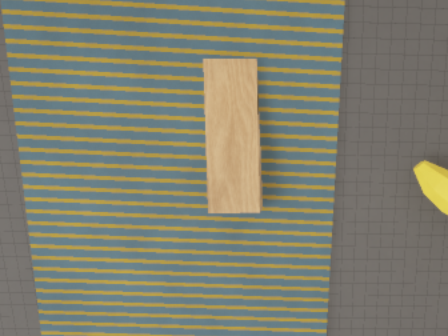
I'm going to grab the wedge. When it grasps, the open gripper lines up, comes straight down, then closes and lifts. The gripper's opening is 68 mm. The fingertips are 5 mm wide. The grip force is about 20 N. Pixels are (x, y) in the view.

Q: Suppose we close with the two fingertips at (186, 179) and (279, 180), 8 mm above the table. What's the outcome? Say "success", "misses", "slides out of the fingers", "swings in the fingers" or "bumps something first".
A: success
